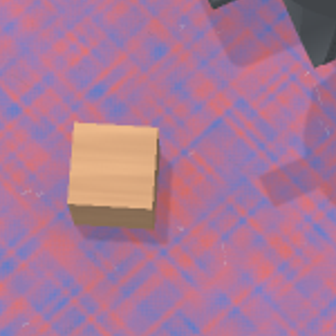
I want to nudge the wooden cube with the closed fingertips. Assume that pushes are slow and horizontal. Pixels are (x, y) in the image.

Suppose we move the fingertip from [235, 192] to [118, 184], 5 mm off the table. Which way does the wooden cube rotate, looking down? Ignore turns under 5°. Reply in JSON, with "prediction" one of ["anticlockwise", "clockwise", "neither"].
{"prediction": "neither"}
